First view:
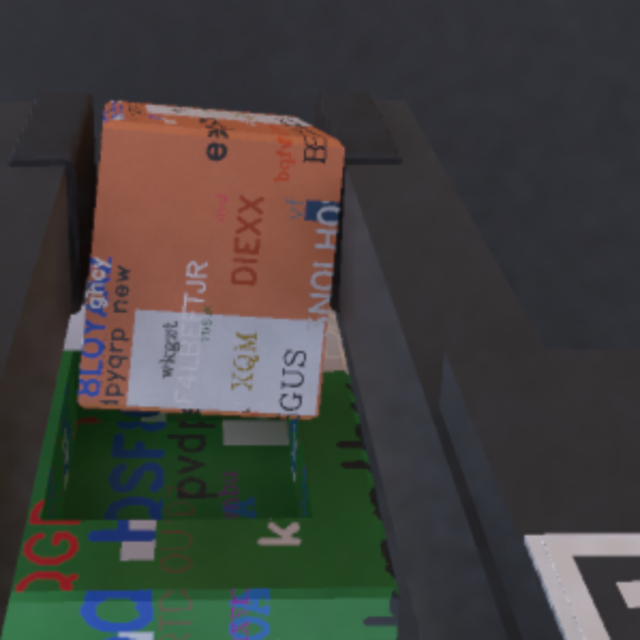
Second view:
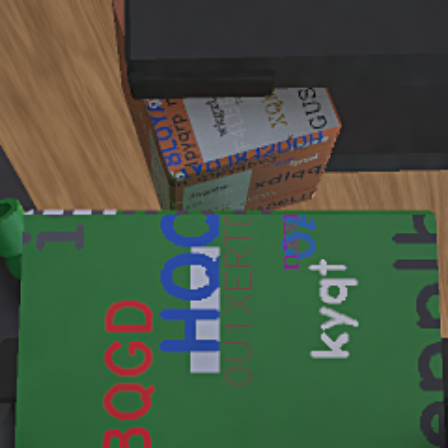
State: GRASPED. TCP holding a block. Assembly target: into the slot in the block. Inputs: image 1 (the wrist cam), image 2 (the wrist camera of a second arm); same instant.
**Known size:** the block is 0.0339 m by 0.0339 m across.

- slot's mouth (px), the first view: (179, 424)
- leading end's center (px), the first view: (189, 372)
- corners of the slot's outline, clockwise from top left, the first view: (73, 350), (288, 348), (312, 518), (40, 521)
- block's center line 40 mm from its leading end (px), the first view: (213, 119)
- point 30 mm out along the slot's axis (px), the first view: (177, 266)
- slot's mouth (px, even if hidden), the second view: (235, 249)
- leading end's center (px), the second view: (250, 189)
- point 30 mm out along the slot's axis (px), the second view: (235, 106)
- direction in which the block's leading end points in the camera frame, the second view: [0.31, 0.92, -0.25]
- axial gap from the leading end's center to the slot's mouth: 12.8 mm
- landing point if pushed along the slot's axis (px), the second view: (250, 250)
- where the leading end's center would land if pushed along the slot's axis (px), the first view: (189, 438)
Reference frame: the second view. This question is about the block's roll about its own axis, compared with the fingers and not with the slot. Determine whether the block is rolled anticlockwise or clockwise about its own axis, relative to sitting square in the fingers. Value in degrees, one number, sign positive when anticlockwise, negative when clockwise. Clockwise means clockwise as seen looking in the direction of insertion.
5
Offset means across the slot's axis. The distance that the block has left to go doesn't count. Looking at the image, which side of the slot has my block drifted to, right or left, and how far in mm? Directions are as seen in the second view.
Right, 3.1 mm
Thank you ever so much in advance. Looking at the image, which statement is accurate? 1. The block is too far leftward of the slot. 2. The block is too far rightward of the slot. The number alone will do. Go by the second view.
2
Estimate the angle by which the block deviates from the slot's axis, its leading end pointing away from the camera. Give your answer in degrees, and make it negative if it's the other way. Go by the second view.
-6
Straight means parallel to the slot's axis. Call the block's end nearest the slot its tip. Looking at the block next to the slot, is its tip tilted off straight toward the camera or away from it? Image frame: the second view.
Its tip is tilted off toward the camera.
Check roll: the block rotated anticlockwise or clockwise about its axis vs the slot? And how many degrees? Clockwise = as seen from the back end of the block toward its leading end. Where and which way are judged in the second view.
anticlockwise, 4°
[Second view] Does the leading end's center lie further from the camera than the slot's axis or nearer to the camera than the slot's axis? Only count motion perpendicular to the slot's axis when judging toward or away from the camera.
further
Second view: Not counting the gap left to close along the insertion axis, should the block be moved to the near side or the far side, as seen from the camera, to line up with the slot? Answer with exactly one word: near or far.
near
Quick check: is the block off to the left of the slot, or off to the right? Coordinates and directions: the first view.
It's off to the right.
